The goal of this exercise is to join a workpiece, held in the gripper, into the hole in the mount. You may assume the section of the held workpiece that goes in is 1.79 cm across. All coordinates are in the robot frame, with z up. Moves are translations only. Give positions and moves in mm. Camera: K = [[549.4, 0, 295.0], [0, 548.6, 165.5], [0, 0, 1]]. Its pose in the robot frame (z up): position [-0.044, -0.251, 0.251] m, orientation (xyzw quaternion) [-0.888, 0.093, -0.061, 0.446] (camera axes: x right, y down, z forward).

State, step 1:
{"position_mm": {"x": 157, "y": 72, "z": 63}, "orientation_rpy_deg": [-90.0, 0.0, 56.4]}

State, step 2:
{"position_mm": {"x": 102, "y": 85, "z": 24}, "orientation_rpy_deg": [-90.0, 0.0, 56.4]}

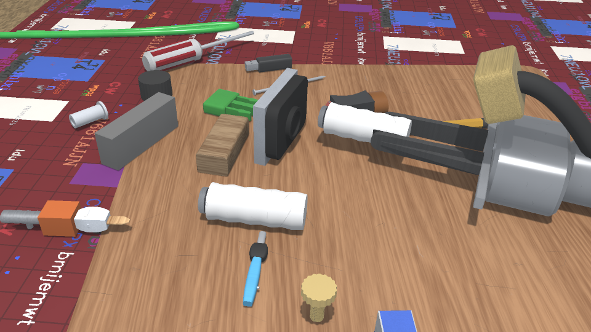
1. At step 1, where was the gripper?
{"x": 157, "y": 72, "z": 63}

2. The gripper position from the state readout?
{"x": 102, "y": 85, "z": 24}
